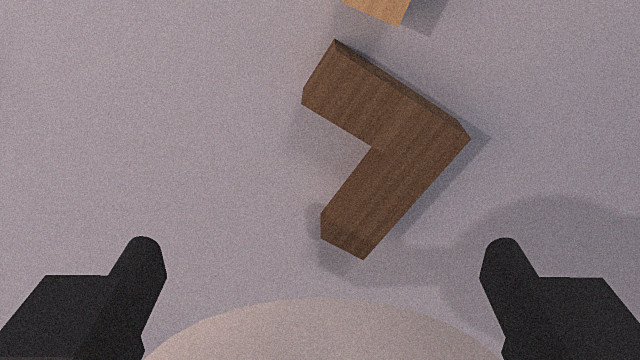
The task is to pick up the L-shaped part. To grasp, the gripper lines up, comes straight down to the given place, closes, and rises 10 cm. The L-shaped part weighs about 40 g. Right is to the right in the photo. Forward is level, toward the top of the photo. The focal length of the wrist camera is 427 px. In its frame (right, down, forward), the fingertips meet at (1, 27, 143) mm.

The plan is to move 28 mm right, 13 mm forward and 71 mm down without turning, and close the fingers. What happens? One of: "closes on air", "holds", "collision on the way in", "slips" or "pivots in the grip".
holds

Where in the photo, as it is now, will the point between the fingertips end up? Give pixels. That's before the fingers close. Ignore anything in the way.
(382, 138)
